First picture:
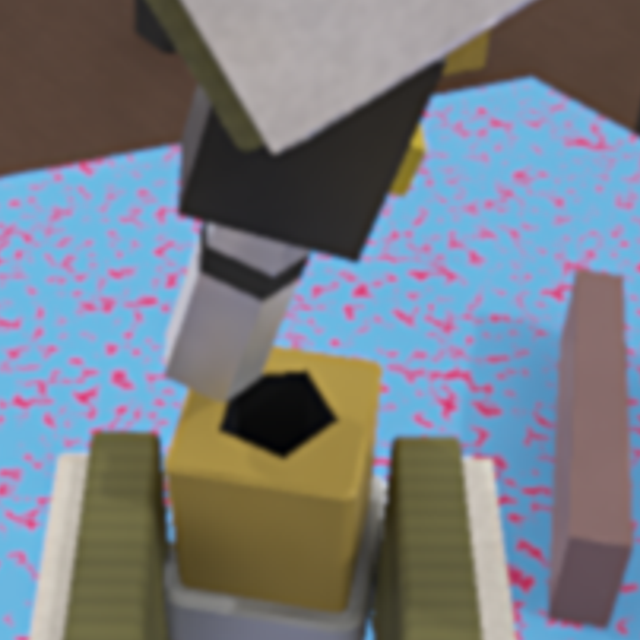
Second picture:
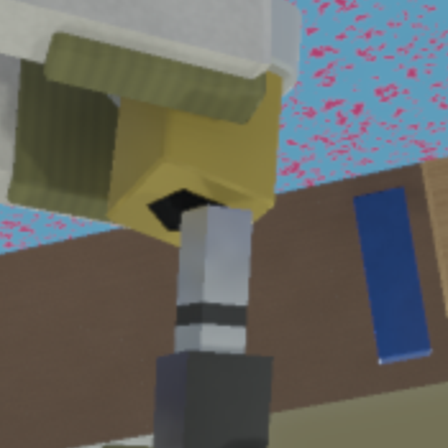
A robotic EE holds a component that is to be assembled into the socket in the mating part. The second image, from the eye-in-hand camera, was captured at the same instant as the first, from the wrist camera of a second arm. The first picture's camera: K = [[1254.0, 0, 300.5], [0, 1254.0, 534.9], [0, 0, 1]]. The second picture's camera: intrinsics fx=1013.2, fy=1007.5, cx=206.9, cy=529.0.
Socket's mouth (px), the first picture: [276, 410]
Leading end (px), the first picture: [207, 367]
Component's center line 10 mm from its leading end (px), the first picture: [248, 255]
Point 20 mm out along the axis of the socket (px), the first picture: [274, 190]
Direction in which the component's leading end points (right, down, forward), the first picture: [-0.32, 0.65, 0.69]
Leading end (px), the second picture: [220, 214]
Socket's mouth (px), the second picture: [188, 213]
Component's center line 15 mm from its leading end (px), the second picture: [212, 362]
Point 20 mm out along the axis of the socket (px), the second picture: [171, 387]
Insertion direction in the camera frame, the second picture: [0.08, -0.96, 0.26]
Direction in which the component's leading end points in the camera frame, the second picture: [0.05, -0.99, -0.09]
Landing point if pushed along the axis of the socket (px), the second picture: [222, 193]
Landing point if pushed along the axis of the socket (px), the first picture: [208, 389]

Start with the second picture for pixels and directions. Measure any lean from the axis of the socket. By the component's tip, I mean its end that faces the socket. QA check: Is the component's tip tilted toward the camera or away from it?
The tip is tilted 20° toward the camera.

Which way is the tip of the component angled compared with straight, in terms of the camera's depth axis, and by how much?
Toward the camera, 20°

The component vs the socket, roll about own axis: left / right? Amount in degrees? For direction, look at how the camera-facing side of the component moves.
Left, 11 deg

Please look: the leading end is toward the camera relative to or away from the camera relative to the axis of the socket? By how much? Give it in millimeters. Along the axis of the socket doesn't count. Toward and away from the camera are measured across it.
Toward, 4 mm

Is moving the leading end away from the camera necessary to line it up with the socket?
Yes

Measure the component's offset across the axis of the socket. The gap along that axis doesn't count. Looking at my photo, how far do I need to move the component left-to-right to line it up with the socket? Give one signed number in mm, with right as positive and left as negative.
-3 mm

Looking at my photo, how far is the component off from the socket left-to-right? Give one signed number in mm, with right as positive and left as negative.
+3 mm
